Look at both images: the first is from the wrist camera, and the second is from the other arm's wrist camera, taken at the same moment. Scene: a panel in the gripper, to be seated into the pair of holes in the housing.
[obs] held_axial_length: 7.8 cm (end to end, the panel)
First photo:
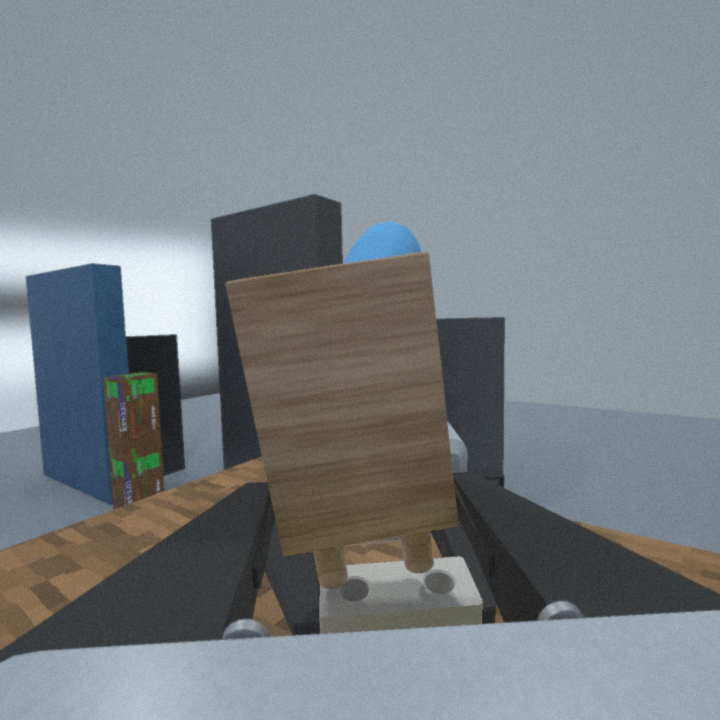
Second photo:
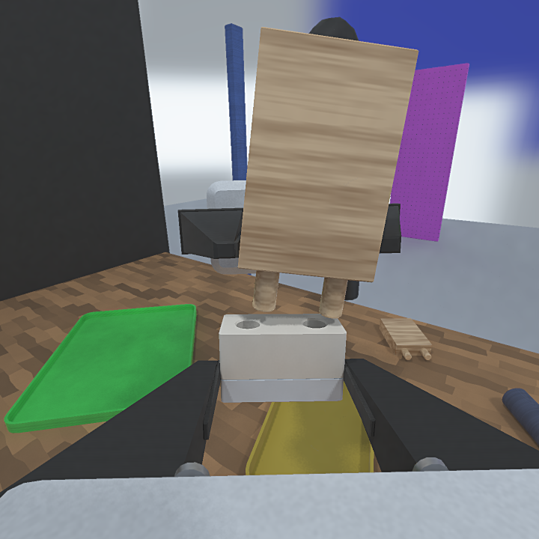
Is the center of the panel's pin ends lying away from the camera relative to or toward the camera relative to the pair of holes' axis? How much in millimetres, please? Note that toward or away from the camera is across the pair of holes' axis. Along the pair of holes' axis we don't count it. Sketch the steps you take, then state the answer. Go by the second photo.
The second photo: tip at (297, 311), pair of holes at (281, 323)
The first photo: tip at (376, 572), pair of holes at (396, 584)
Let g be the gap along the axis, d the offset away from the second photo's camera, and s the offset to the right in the second photo
s ≈ 5.1 mm
In the second photo it looks 4.0 mm out along the axis: 0.93 g + 0.38 d - 0.01 s = 4.0
In the first photo it looks 2.7 mm out along the axis: 0.76 g - 0.65 d - 0.03 s = 2.7
Solving: g = 4.2 mm, d = 0.5 mm
So: away, 0.5 mm
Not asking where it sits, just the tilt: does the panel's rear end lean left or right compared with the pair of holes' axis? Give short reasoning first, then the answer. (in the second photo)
Tip at (297, 311)
50 mm back along its center line: (319, 154)
If it were straight, that would be at (300, 153)
The difference has a component of 18.6 px right
At about 3.36 px/mm, that's 18.6 / 3.36 = 5.5 mm
Its rear end leans asin(5.5 / 50) = 6° that way, so its tip points left
So: right
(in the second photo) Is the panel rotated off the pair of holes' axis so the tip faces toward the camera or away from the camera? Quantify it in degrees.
0 degrees
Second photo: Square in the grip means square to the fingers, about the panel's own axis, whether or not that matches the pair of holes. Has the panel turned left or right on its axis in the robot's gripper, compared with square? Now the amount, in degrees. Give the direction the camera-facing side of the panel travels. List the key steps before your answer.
Across its tip, its midline runs from (252, 307) to (340, 315)
Square in the fingers, that would run from (252, 307) to (340, 315)
So it's rolled about 0°
So: 0 degrees
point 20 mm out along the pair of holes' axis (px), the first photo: (395, 516)
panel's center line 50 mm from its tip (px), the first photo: (347, 387)
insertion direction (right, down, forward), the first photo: [0.04, 0.97, 0.23]
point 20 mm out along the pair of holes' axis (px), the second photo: (282, 265)
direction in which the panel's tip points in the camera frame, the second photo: [-0.12, 0.97, 0.23]
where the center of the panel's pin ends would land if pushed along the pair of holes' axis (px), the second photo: (296, 323)
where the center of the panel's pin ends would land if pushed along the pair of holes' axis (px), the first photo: (377, 586)
